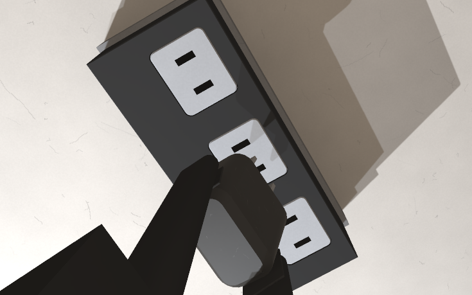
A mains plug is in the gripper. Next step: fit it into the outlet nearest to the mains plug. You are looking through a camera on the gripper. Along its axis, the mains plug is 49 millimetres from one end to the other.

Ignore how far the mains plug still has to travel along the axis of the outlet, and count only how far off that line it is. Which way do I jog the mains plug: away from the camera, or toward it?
toward

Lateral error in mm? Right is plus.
3 mm

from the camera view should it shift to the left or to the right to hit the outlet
to the left

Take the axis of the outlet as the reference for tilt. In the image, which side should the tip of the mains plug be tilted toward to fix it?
Left

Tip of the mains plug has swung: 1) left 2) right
2

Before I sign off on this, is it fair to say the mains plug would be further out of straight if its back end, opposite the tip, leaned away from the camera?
No

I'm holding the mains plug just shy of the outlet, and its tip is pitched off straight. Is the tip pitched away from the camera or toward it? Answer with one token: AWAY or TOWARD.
AWAY

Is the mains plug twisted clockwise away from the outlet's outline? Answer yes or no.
No
